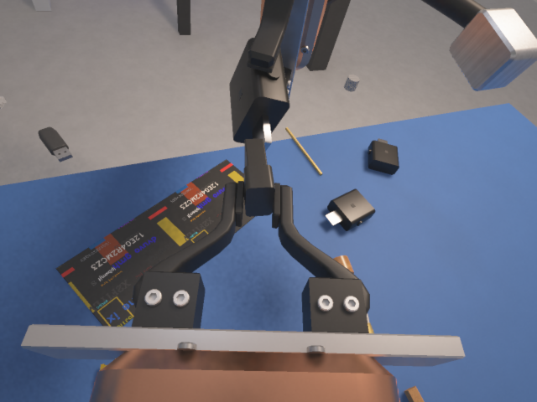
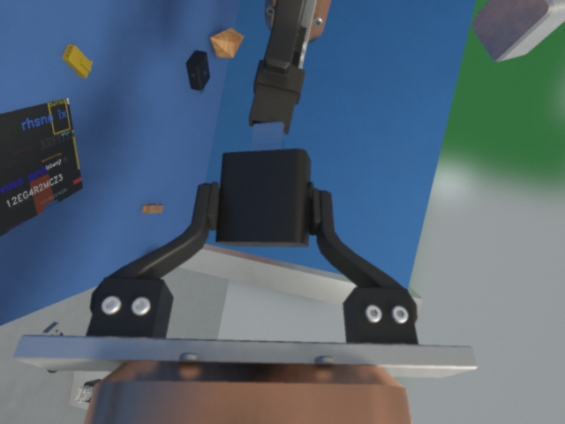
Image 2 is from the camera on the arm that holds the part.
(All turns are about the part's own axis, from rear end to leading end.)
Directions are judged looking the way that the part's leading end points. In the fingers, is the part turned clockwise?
no
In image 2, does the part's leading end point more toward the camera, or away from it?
away
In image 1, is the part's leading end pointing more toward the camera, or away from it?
toward
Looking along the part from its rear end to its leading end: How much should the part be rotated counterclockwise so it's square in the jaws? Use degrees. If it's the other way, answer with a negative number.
-19
